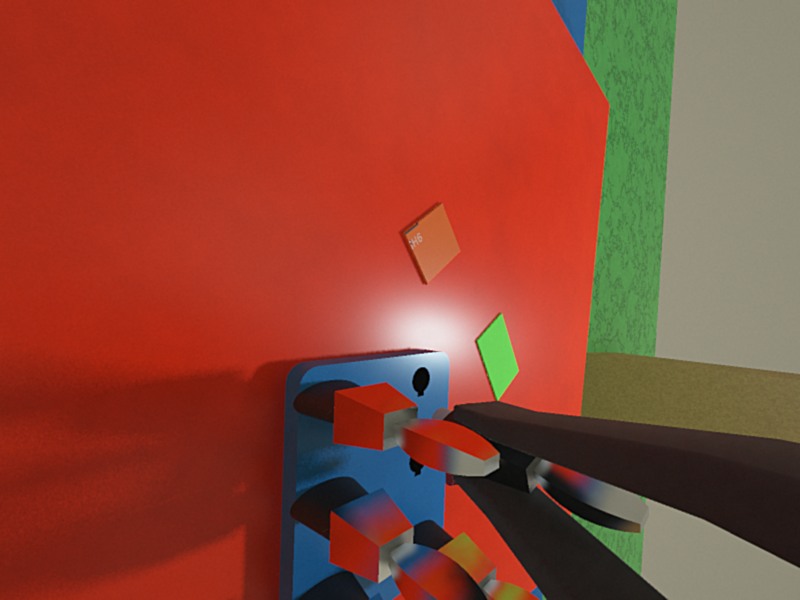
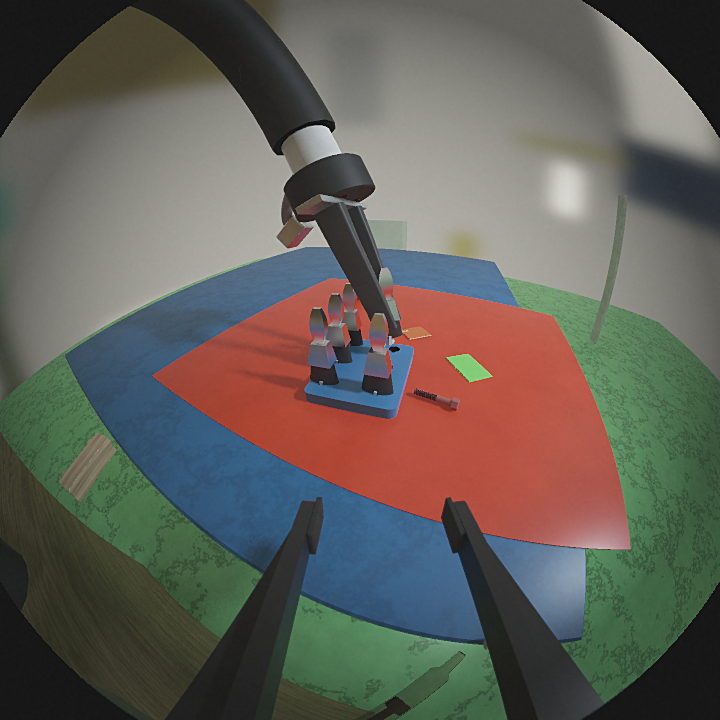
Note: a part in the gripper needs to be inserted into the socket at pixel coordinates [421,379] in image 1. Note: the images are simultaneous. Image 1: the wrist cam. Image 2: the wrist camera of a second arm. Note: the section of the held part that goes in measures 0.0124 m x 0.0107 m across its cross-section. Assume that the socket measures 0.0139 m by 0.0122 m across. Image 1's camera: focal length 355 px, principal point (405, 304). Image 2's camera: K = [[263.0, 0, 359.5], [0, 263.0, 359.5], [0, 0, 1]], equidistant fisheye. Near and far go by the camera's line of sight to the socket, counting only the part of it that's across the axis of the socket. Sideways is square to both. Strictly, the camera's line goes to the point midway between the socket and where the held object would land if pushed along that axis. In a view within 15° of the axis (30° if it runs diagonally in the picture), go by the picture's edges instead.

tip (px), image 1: (439, 419)
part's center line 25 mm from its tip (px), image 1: (486, 442)
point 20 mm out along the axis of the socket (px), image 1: (455, 388)
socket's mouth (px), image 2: (394, 348)
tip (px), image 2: (389, 342)
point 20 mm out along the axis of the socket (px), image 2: (395, 332)
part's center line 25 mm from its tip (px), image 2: (387, 320)
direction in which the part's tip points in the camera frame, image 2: [0.11, 0.82, 0.56]
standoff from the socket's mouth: 15 mm
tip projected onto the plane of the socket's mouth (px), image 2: (388, 354)
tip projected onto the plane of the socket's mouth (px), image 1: (414, 410)
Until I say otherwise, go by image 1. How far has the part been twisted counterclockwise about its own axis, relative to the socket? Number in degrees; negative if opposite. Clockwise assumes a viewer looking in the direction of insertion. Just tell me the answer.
24
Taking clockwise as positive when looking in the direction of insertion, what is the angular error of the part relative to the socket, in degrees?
-24°
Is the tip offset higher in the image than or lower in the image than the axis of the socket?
lower
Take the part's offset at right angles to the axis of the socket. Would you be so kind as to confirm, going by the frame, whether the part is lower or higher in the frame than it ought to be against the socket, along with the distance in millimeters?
Lower, 14 mm
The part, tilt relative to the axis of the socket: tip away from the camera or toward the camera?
away
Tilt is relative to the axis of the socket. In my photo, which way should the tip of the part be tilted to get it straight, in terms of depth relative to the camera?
Toward the camera
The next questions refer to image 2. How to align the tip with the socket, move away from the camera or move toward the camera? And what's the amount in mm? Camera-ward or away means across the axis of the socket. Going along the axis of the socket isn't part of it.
away, 13 mm
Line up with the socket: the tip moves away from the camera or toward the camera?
away
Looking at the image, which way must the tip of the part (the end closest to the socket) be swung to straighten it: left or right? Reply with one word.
left
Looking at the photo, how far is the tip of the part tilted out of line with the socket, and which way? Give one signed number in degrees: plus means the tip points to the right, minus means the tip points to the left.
5°
